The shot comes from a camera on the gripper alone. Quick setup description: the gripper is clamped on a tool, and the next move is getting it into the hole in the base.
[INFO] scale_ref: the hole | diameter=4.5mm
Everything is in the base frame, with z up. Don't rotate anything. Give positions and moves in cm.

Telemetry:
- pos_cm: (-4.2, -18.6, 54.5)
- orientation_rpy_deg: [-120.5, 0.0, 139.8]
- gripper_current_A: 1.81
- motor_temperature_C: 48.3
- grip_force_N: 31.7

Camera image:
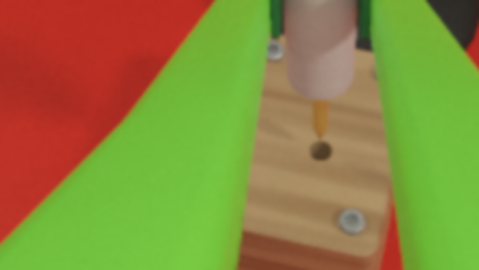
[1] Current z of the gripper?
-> 54.5 cm
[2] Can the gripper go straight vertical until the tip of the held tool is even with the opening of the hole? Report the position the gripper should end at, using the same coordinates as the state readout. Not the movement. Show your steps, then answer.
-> Now at (-4.2, -18.6, 54.5)
Move by (0.0, 0.0, -0.4)
x: -4.2 + 0.0 = -4.2
y: -18.6 + 0.0 = -18.6
z: 54.5 - 0.4 = 54.1
=> (-4.2, -18.6, 54.1)
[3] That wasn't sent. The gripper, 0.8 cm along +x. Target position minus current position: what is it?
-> (0.8, 0.0, 0.0)
